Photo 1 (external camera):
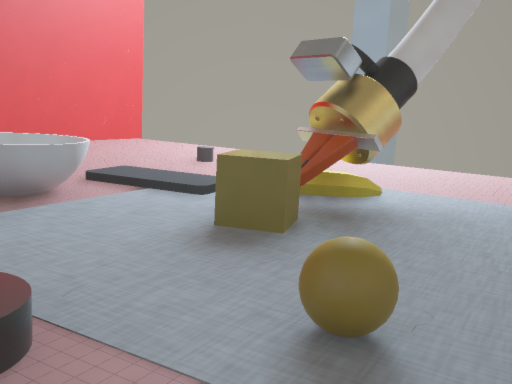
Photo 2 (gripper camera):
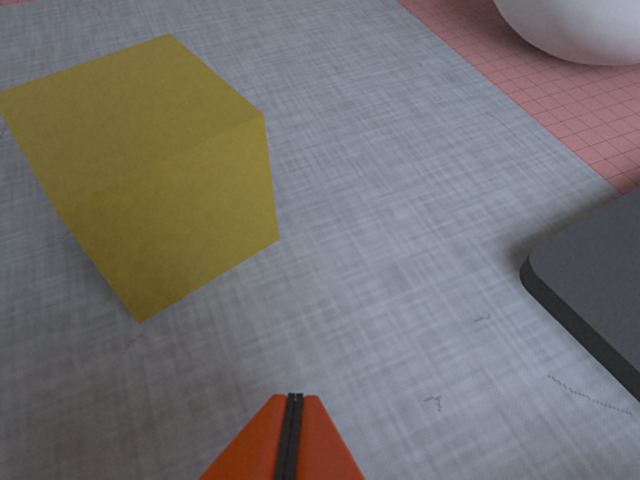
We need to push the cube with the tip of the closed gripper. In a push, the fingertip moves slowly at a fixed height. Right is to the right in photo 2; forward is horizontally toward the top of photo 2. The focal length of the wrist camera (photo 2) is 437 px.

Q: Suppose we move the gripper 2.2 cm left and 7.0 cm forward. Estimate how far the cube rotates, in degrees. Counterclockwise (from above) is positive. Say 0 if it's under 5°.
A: 22
